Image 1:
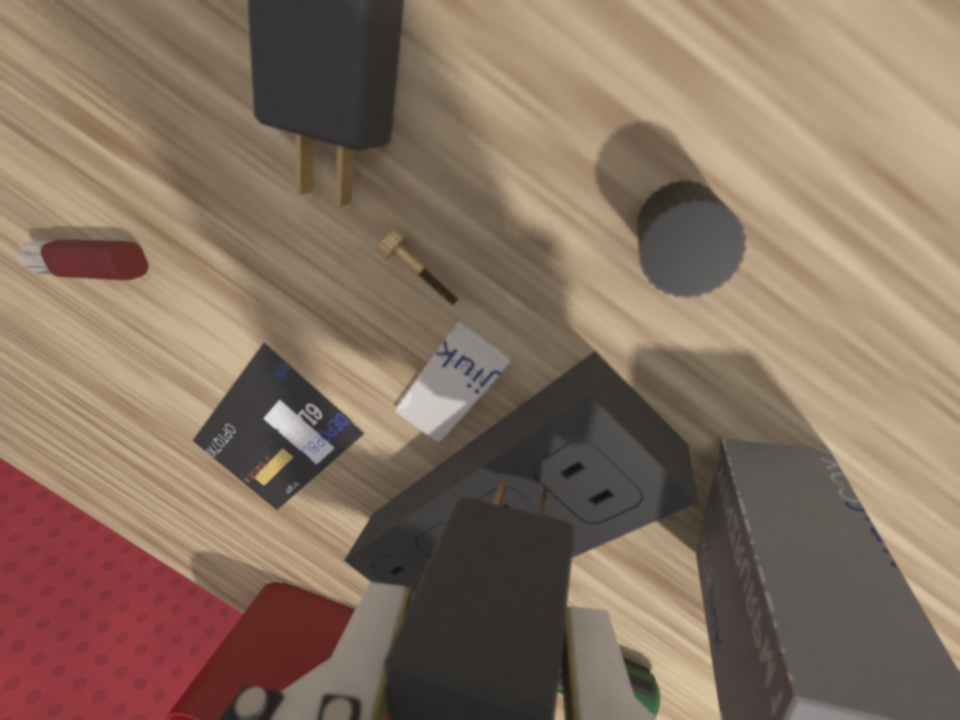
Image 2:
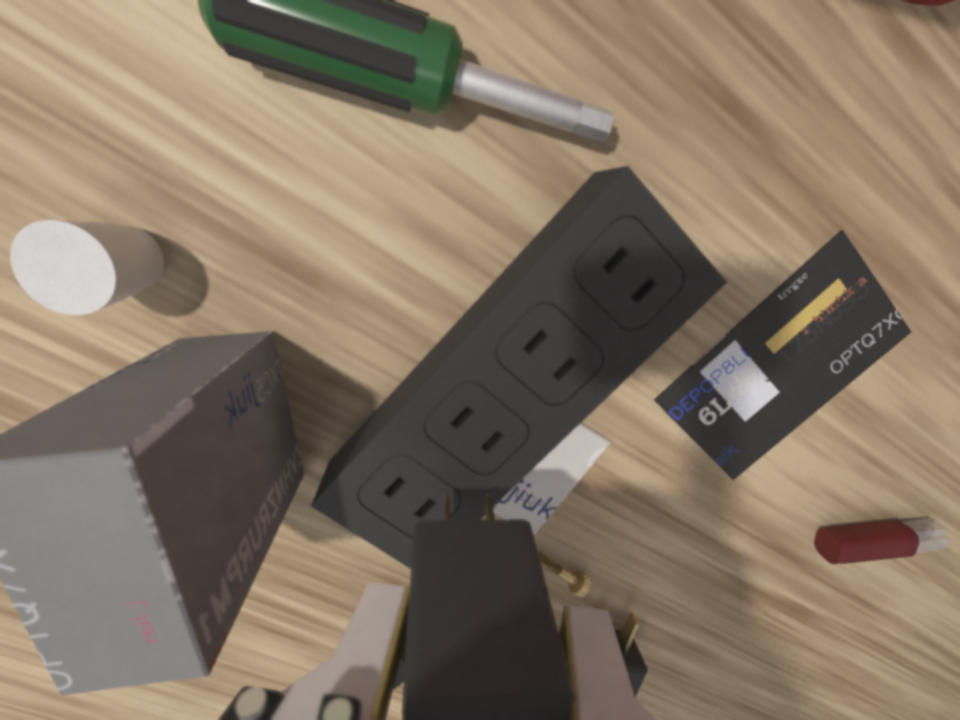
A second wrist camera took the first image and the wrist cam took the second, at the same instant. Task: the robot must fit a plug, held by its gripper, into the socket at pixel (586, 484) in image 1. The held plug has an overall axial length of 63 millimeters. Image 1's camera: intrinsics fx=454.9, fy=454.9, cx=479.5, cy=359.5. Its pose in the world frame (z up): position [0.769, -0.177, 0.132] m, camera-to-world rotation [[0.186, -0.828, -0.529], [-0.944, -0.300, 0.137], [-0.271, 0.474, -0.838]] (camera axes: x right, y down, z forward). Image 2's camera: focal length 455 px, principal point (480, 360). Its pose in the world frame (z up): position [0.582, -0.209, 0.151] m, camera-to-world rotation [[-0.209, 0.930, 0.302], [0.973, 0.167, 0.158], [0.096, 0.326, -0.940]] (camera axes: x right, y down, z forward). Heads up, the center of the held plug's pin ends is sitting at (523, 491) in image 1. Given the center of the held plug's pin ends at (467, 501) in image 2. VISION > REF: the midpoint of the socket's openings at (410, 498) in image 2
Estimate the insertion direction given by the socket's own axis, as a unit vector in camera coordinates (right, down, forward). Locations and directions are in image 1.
[0.27, -0.47, 0.84]
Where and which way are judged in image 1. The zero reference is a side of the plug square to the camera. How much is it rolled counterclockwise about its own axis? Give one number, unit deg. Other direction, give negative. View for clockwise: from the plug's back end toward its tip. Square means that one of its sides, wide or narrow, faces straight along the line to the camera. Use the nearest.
+6
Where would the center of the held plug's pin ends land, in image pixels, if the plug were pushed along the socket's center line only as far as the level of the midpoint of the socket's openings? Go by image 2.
(466, 490)
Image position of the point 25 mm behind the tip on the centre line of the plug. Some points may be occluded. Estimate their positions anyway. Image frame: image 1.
(506, 556)
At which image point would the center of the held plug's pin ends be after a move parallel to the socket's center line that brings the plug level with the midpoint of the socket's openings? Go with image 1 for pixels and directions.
(527, 477)
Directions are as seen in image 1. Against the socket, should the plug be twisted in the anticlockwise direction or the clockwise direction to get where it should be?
clockwise
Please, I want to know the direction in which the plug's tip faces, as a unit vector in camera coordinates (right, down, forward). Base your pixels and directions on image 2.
[-0.09, -0.40, 0.91]
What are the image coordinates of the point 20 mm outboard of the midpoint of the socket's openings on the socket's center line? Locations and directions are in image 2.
(406, 542)
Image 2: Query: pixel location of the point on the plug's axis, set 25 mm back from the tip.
(473, 567)
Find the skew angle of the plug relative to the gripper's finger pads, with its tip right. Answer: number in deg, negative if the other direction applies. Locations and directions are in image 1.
+10
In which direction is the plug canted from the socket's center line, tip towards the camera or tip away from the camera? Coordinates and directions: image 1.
away
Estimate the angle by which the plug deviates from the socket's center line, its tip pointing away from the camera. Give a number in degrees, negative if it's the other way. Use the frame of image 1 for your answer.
+5
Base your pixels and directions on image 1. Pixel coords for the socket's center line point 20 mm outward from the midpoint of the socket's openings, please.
(580, 537)
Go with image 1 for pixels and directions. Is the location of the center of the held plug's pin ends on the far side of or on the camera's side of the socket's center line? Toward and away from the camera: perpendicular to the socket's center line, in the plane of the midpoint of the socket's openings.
far side
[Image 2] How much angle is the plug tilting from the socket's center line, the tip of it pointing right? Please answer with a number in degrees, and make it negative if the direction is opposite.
+1
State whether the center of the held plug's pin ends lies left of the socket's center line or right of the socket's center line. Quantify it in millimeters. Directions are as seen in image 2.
17.9 mm right
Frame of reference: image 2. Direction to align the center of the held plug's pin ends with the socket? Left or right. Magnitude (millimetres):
17.9 mm left
